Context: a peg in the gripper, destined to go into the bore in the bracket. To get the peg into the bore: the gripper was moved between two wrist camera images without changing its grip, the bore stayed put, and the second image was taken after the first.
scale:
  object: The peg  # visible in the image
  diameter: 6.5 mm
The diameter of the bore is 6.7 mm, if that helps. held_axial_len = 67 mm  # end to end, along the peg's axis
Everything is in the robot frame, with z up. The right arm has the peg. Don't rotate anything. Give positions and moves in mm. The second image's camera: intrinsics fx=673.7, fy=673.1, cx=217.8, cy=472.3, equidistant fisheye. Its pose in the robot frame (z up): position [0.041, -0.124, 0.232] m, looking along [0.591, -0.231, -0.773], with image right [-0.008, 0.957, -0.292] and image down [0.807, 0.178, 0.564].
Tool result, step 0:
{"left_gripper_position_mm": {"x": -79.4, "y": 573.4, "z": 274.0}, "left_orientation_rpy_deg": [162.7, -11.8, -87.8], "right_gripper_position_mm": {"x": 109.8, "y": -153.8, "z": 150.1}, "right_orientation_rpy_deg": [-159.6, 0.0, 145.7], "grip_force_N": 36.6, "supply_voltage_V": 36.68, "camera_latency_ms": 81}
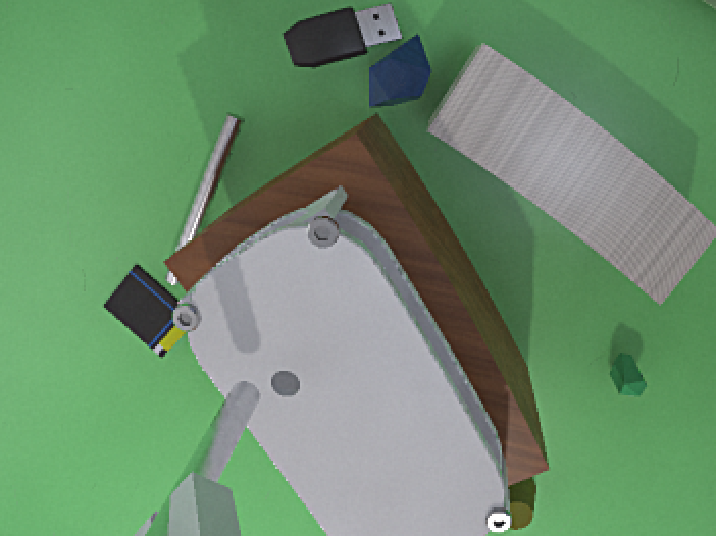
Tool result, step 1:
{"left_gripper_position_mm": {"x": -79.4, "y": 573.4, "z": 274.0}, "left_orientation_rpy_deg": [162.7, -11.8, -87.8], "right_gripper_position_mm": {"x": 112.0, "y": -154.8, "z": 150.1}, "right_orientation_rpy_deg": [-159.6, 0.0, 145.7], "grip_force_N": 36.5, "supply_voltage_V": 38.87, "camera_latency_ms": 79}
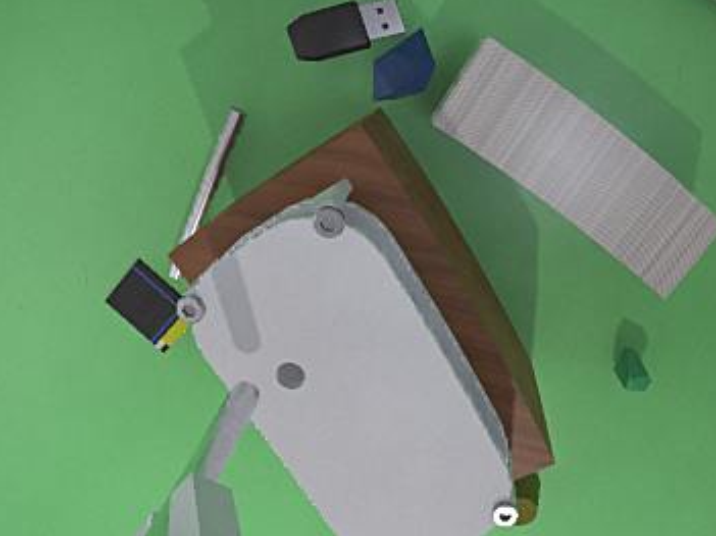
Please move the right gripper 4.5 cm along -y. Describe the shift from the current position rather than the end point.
{"x": 0.0, "y": -45.0, "z": 0.0}
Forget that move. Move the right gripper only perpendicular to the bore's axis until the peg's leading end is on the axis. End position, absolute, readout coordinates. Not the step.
{"x": 111.0, "y": -147.0, "z": 150.1}
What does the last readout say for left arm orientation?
[162.7, -11.8, -87.8]
